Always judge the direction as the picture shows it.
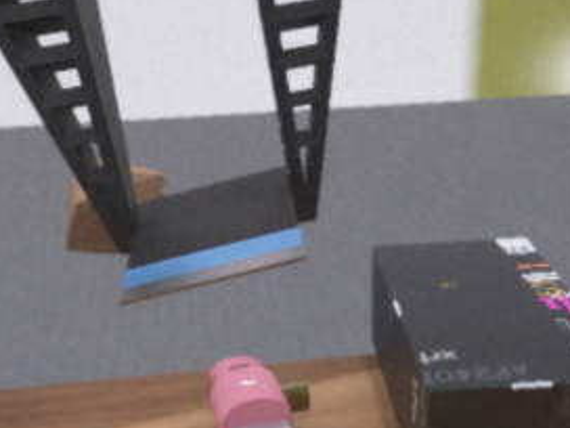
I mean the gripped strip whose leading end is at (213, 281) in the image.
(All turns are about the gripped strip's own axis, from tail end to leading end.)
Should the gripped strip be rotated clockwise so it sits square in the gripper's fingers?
Yes
